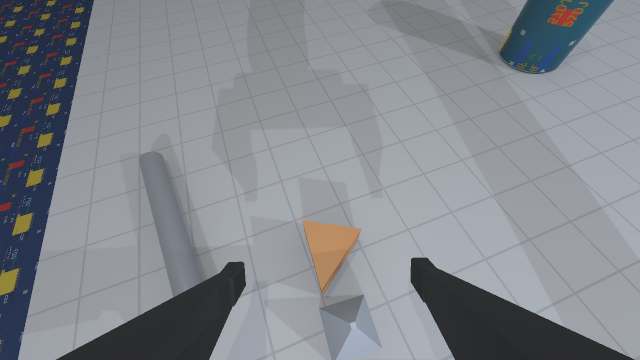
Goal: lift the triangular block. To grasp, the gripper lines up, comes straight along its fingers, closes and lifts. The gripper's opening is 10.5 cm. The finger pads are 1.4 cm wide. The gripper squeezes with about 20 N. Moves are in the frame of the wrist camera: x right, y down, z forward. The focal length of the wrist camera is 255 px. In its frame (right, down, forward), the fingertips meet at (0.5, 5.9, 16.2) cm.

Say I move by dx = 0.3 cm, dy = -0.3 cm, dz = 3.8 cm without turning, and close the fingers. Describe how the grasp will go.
It's held firmly, and lifts cleanly.
